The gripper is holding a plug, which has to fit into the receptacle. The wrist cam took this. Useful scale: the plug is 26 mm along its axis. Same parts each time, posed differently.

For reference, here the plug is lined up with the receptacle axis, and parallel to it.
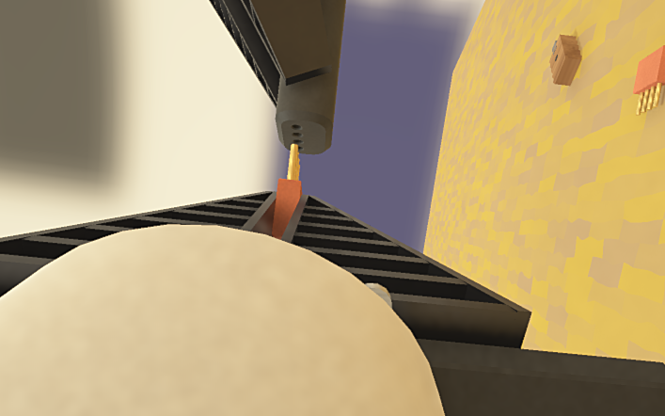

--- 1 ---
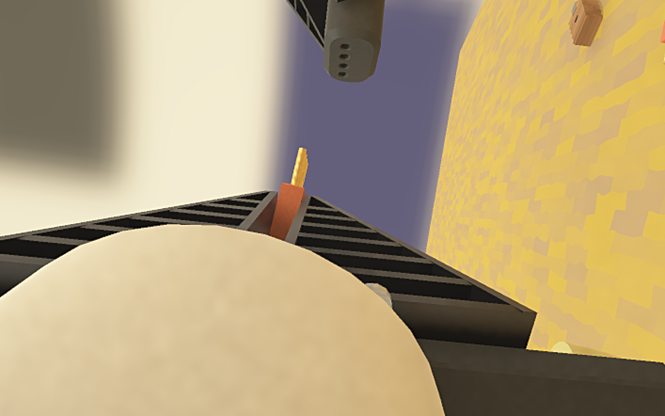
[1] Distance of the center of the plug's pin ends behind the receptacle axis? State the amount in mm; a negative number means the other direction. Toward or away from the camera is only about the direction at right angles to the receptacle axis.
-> -0.4
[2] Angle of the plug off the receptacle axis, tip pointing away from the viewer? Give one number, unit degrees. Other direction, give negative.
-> -6
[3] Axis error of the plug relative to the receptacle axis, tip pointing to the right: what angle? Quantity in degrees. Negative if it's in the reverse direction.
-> 7
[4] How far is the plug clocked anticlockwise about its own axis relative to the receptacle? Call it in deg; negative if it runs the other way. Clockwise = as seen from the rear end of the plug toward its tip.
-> 0
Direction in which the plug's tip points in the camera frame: [0.23, -0.97, 0.03]

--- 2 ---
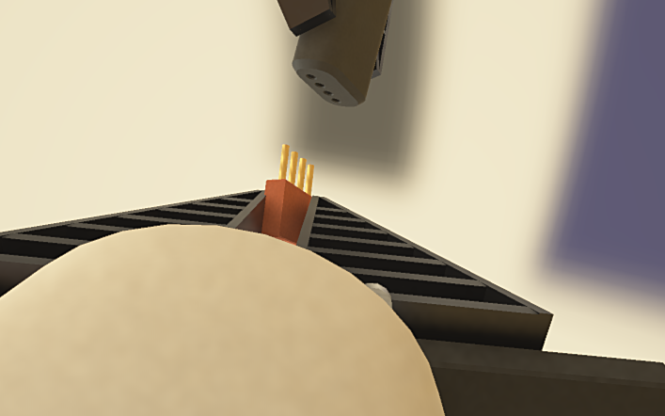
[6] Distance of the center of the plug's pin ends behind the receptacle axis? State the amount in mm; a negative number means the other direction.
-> -5.1
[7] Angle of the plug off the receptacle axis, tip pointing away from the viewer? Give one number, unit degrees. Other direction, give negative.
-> 8
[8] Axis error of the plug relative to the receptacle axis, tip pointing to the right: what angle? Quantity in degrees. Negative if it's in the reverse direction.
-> -8
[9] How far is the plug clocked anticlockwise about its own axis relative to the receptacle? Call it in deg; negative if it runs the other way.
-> -4
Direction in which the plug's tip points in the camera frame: [0.09, -0.98, 0.15]

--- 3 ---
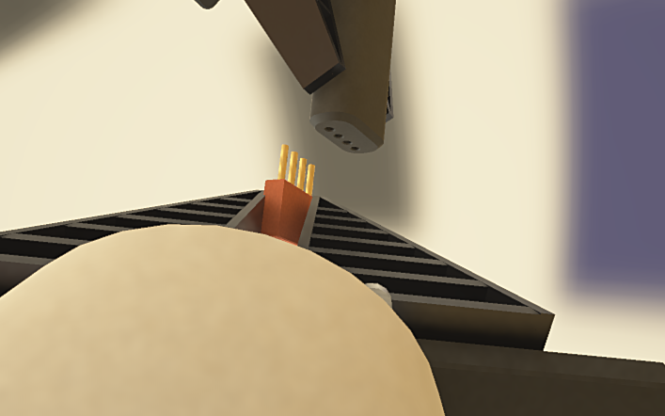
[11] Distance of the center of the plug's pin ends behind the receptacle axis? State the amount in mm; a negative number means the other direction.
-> -7.1
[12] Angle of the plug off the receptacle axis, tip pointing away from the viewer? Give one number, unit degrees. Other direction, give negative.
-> 0
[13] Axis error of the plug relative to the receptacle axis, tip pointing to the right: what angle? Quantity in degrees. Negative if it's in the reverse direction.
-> 0
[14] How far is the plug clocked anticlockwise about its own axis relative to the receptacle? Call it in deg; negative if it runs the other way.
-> -6
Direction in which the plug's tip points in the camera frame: [0.09, -0.98, 0.15]

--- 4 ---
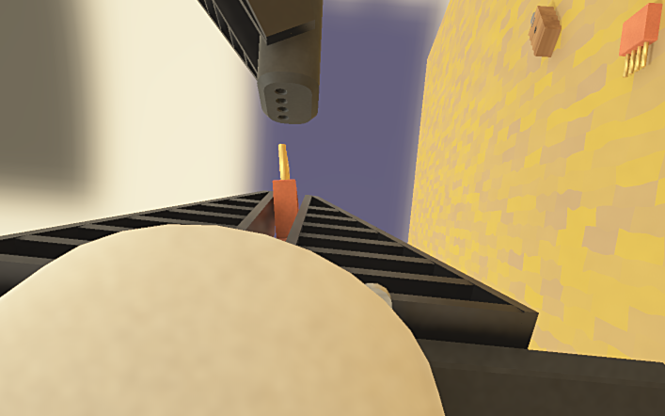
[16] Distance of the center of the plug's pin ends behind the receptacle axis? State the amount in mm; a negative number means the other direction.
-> 9.5
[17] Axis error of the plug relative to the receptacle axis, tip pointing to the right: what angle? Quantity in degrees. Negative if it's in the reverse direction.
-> -7
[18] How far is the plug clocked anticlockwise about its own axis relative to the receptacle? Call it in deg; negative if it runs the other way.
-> 1
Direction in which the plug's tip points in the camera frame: [-0.08, -0.99, 0.12]

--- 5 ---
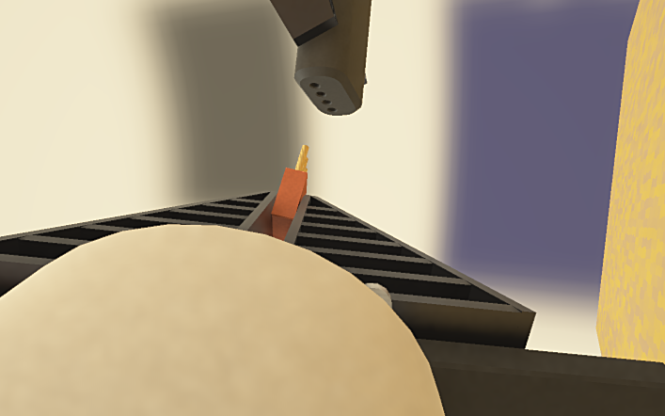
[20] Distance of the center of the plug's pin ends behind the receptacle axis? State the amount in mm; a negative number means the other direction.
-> 1.8
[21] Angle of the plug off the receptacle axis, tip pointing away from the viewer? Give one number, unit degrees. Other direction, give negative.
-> 19
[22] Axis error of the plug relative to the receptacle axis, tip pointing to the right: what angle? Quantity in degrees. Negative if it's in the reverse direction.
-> 8
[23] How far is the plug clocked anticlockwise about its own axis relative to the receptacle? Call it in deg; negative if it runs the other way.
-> -21
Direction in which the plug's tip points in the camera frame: [0.20, -0.87, 0.46]

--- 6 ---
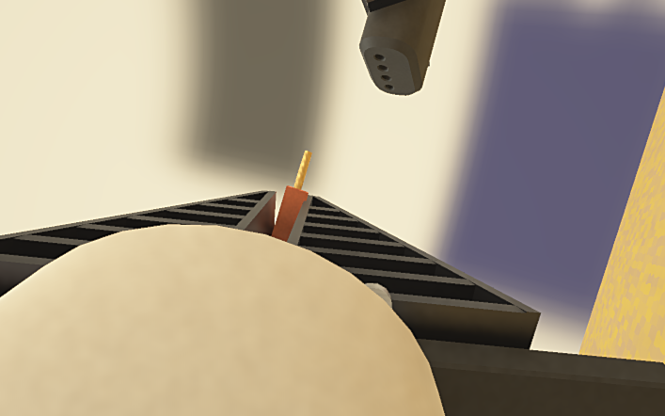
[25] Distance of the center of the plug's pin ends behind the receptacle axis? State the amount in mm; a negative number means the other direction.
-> 4.5
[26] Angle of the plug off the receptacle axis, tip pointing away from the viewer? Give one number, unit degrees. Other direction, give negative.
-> -6
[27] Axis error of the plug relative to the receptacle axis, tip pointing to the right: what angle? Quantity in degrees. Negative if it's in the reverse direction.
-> 1
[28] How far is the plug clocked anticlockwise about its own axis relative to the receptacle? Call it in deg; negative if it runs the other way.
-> -26
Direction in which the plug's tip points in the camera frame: [0.29, -0.96, -0.01]

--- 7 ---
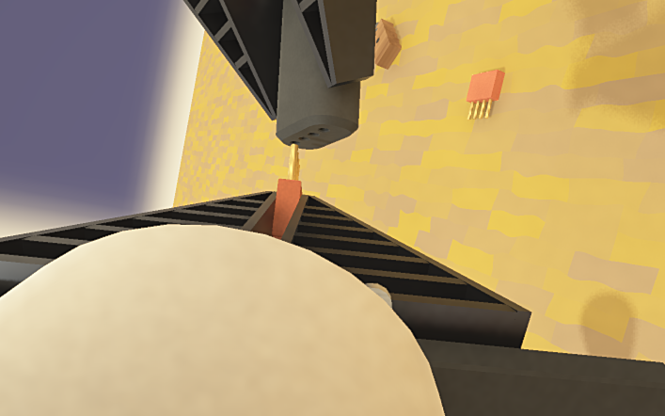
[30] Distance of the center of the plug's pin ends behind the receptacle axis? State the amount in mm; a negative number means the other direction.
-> 6.2
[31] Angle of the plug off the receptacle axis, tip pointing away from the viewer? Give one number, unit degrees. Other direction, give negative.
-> 5
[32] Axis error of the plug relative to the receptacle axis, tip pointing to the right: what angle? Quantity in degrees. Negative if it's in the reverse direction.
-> 3
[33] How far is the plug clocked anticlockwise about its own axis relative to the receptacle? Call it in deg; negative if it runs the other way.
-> 32
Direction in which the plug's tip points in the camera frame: [0.09, -0.98, 0.15]
